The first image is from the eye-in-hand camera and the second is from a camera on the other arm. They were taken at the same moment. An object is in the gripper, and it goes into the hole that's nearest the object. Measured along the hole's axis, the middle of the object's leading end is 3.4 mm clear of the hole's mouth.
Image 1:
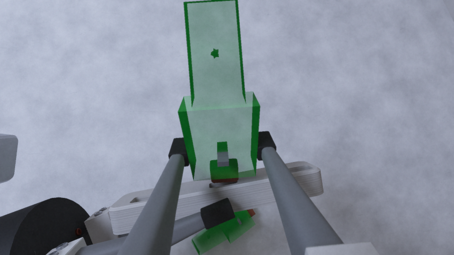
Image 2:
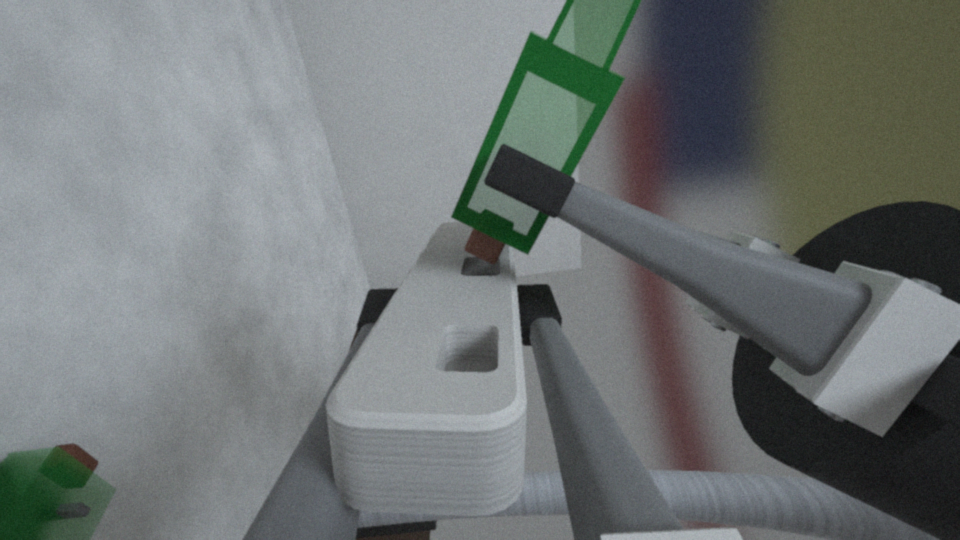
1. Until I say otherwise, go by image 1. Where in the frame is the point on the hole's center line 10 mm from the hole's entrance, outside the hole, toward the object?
(220, 168)
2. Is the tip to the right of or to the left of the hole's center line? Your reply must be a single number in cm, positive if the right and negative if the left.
0.17
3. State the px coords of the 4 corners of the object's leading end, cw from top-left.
(212, 173), (236, 171), (238, 181), (211, 183)
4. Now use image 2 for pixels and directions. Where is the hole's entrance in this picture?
(481, 265)
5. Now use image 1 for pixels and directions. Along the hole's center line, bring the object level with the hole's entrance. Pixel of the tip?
(225, 182)
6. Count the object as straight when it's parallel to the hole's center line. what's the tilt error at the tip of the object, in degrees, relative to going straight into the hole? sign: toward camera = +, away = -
-25°
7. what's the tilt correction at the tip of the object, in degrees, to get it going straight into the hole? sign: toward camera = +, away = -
+25°
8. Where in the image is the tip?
(224, 177)
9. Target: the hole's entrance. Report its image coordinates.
(223, 183)
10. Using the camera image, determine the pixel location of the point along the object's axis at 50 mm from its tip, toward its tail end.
(219, 105)
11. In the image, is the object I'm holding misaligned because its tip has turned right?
No
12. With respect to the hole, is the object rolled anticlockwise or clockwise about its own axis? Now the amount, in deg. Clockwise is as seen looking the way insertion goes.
Clockwise, 4°
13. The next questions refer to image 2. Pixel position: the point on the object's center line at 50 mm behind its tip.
(563, 84)
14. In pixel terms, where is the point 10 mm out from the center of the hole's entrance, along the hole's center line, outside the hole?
(481, 231)
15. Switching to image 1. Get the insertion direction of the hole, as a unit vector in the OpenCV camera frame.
[0.17, 0.98, 0.05]
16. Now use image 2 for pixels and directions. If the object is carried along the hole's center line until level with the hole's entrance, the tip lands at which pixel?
(481, 264)
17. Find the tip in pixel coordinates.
(481, 252)
